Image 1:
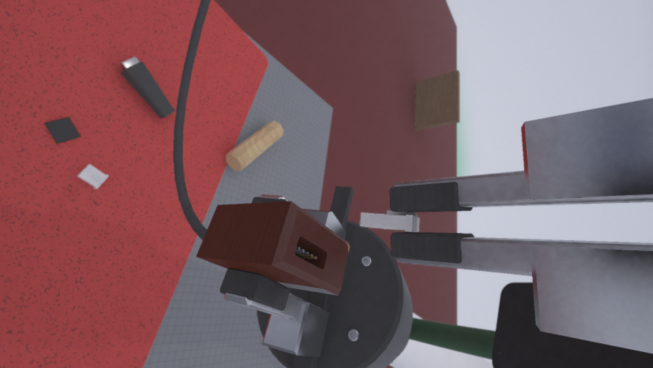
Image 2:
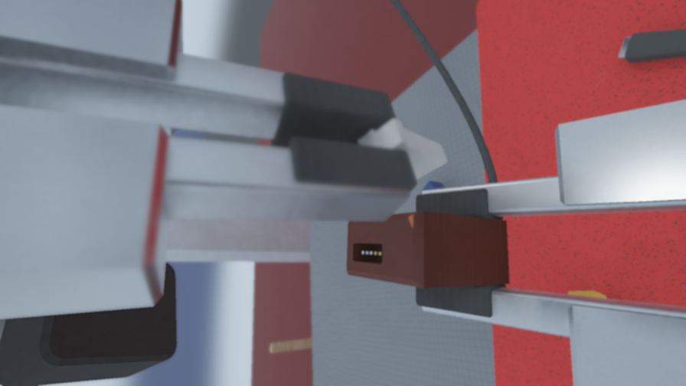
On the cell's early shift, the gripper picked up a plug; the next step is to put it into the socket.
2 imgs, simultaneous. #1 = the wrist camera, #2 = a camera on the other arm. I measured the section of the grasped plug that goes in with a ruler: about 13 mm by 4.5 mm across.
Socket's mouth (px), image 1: (312, 253)
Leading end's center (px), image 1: (365, 220)
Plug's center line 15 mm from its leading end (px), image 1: (410, 224)
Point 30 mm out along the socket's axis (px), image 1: (422, 261)
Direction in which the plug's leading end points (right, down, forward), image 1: [-0.91, -0.03, 0.42]
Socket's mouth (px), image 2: (366, 252)
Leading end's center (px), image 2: (419, 167)
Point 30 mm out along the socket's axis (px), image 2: (256, 250)
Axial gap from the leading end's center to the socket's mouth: 1.6 mm
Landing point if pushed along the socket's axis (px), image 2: (425, 169)
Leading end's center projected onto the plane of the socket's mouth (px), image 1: (361, 220)
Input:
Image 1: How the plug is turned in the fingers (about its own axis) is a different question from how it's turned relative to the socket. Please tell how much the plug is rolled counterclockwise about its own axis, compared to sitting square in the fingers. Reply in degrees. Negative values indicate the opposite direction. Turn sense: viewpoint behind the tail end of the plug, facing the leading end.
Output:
-2.7
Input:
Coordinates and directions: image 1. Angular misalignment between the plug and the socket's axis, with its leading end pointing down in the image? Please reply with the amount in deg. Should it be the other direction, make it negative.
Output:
-4.0
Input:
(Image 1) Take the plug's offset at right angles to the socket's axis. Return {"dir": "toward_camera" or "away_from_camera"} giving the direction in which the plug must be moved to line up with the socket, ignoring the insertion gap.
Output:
{"dir": "toward_camera"}
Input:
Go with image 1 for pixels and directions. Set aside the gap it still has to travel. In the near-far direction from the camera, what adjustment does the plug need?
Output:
Move it nearer the camera.
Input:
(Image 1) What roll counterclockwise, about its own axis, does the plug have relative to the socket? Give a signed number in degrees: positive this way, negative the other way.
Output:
+20.0
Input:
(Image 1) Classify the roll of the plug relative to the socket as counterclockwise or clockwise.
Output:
Counterclockwise
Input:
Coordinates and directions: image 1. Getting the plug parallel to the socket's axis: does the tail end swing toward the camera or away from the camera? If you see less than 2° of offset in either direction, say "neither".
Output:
Toward
